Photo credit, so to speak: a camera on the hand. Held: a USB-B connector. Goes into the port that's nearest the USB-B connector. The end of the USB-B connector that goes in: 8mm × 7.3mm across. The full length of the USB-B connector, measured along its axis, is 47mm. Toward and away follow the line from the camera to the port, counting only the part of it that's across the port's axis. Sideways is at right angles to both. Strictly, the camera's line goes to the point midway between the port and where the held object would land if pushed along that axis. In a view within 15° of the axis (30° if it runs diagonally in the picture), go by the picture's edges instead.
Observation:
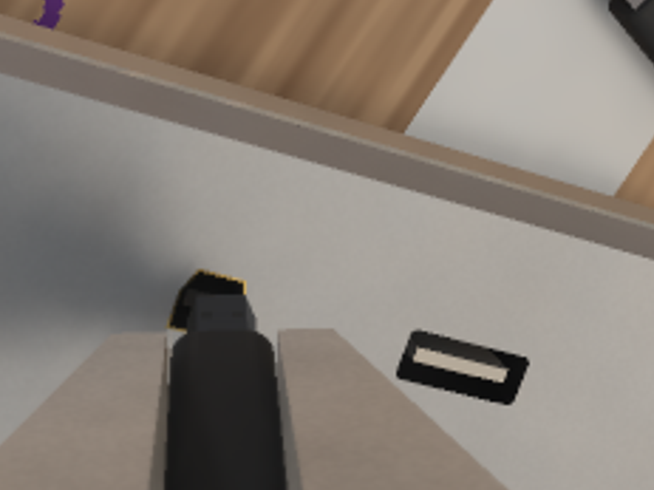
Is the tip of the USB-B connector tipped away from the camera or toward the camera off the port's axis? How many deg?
Away, 5.5°

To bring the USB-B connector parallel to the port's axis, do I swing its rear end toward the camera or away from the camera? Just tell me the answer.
Away

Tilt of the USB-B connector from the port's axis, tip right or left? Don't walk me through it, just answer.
Right

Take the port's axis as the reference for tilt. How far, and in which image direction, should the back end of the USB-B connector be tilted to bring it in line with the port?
11.1° to the right

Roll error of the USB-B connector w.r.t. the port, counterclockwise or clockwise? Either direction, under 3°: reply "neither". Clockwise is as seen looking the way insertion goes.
Counterclockwise

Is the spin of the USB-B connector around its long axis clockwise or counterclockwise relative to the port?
Counterclockwise
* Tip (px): (221, 323)
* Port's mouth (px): (210, 305)
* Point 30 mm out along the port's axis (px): (274, 422)
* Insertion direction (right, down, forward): [-0.25, -0.23, 0.94]
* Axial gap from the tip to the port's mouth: 5 mm
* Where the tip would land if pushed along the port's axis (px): (211, 304)
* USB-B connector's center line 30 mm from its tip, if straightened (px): (289, 447)
